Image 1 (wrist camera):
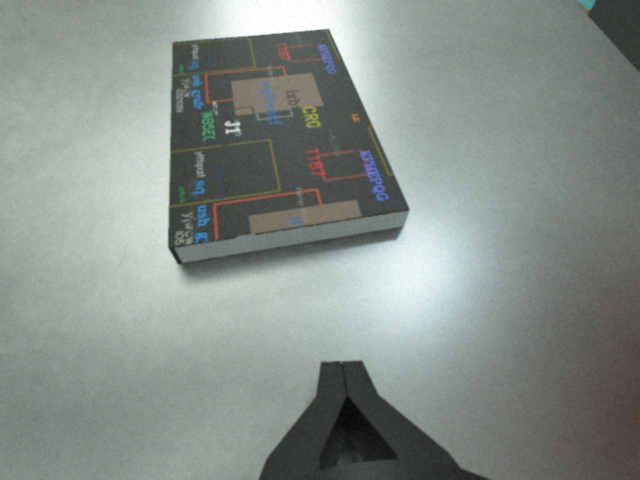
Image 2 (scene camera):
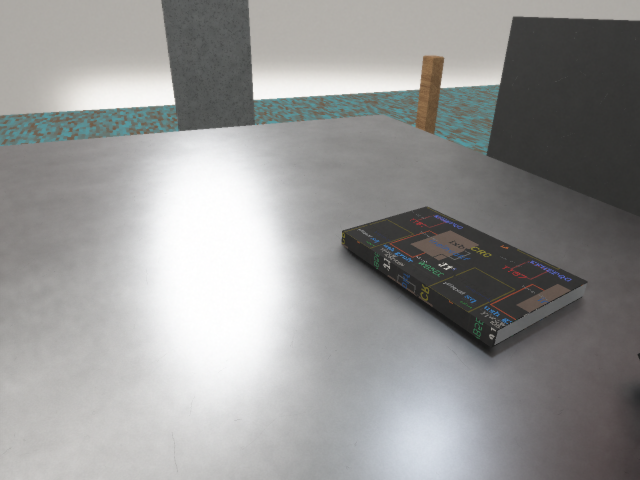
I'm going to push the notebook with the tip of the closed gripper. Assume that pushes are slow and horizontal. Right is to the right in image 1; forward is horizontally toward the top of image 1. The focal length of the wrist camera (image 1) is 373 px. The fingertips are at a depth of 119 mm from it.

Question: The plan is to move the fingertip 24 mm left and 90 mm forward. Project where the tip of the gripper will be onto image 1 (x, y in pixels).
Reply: [282, 173]

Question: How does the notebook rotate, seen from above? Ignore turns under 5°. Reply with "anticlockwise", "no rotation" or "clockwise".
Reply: no rotation
